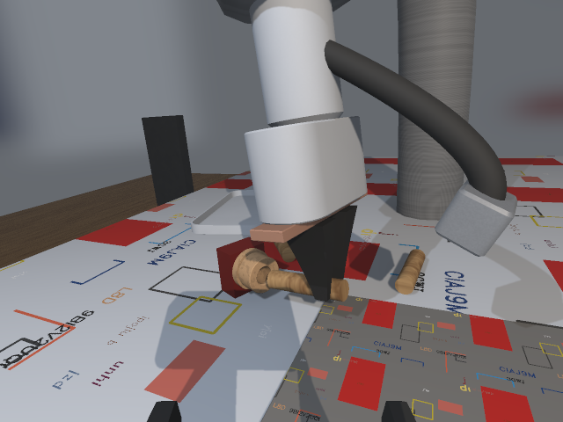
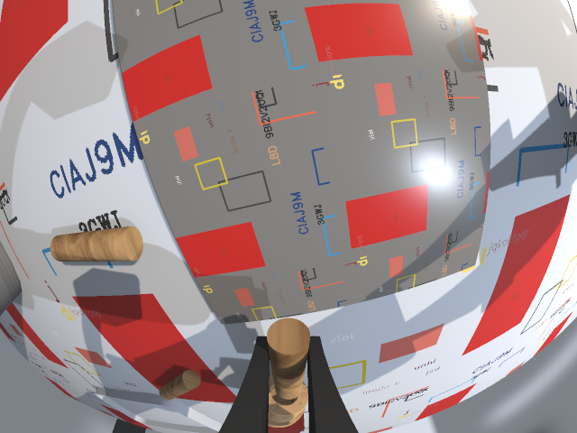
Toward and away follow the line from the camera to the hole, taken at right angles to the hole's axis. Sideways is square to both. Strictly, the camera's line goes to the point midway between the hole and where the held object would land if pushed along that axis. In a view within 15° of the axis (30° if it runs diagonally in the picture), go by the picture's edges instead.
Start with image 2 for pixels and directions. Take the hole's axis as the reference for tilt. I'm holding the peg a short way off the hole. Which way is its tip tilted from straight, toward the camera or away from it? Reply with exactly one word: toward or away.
away

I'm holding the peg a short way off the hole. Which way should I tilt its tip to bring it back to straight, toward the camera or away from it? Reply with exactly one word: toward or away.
toward

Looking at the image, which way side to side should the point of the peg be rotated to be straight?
Left

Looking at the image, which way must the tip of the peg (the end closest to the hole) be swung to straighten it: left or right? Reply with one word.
left

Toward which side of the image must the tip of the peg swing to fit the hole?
Left
